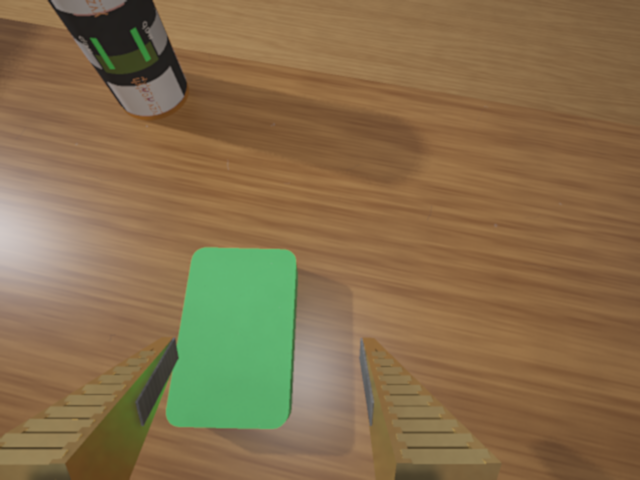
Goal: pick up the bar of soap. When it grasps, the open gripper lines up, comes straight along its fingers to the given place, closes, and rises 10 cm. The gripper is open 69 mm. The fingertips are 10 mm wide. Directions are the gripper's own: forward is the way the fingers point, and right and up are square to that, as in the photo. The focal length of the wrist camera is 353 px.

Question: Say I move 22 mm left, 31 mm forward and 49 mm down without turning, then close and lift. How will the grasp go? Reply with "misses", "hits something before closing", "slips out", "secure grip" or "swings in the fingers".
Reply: secure grip
